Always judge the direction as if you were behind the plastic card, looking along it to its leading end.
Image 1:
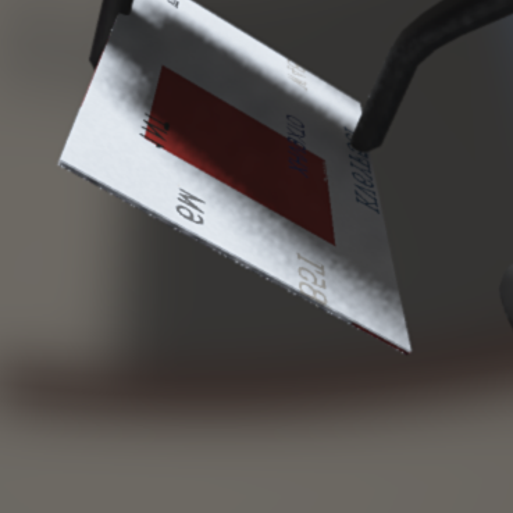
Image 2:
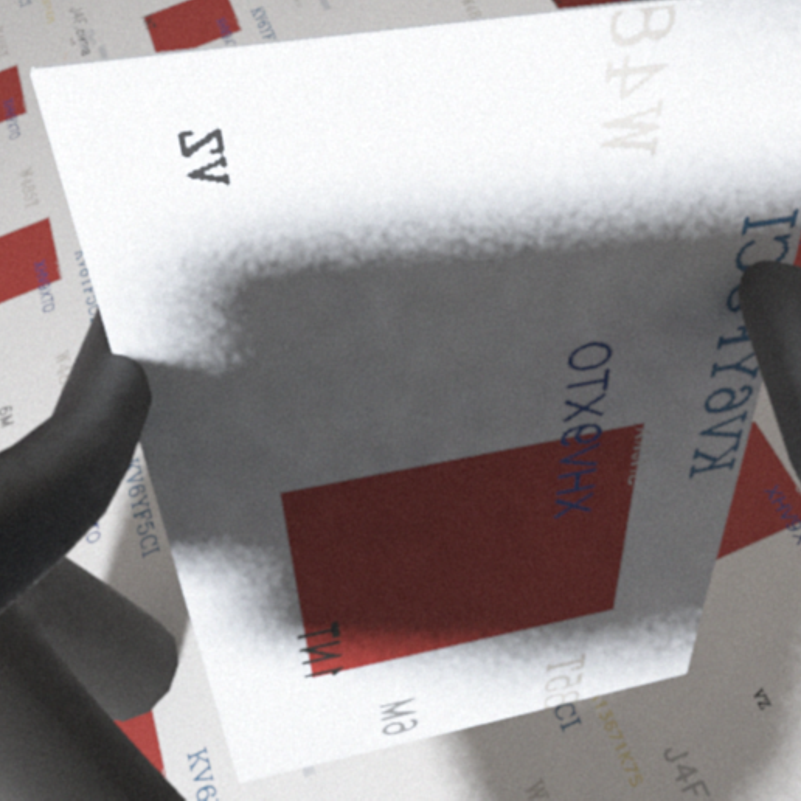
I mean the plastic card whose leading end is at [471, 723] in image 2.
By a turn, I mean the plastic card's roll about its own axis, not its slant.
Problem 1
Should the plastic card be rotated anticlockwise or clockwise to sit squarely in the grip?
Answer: clockwise
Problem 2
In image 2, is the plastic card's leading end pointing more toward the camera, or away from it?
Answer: away
